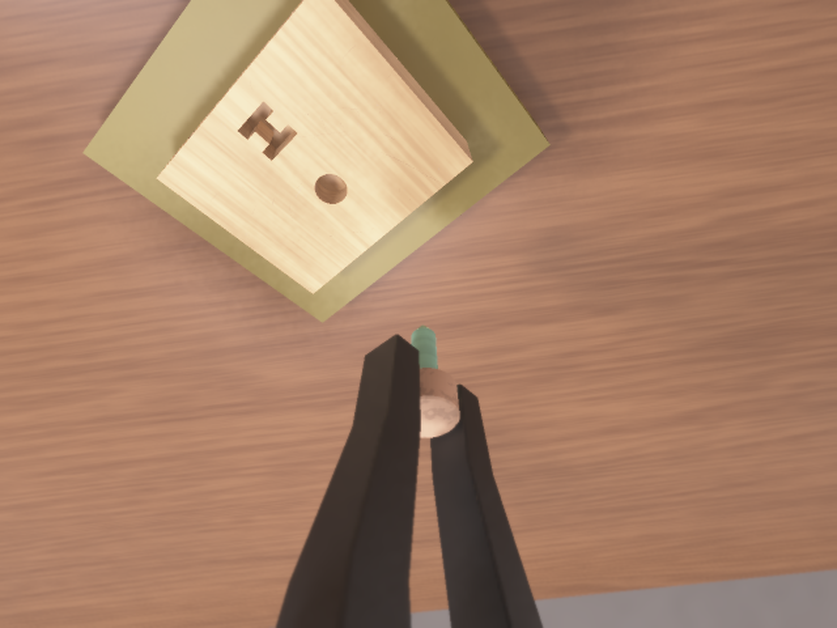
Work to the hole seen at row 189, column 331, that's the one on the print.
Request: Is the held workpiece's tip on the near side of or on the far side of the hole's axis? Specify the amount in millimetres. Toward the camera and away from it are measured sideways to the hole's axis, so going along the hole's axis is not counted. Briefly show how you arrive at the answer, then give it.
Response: Tip at (423, 327), hole at (331, 189)
Gap along the axis ≈ 24.9 mm
Pushed straight in, it lands at (419, 276)
Its miss has a component of 83.1 px to the far side
Scale that way ≈ 2.83 px/mm
Offset = 83.1 / 2.83 = 29.4 mm
Answer: 29.4 mm to the far side
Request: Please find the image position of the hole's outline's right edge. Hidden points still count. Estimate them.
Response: (347, 190)
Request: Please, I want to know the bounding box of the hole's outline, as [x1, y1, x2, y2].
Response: [314, 174, 347, 203]
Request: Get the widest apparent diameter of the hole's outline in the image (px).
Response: 33
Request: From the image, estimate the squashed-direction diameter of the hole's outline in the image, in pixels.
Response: 29
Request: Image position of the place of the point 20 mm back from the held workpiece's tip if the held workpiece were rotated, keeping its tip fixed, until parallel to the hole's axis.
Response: (427, 378)
